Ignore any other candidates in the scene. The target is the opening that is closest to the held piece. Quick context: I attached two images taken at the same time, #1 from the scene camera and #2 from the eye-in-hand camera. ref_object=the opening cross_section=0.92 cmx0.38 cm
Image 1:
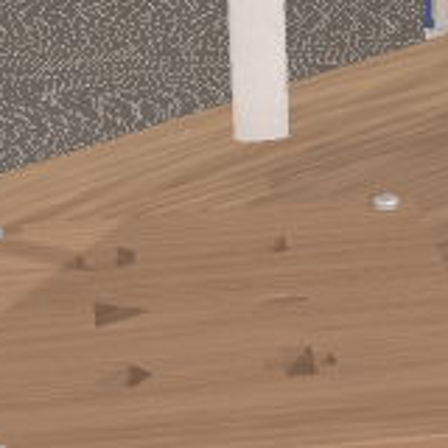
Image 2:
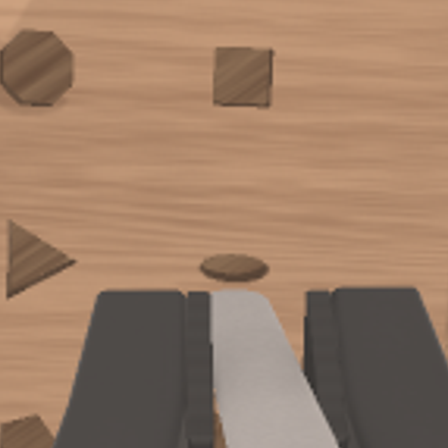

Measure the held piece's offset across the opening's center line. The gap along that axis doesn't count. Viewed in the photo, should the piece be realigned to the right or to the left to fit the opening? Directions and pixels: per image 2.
Right
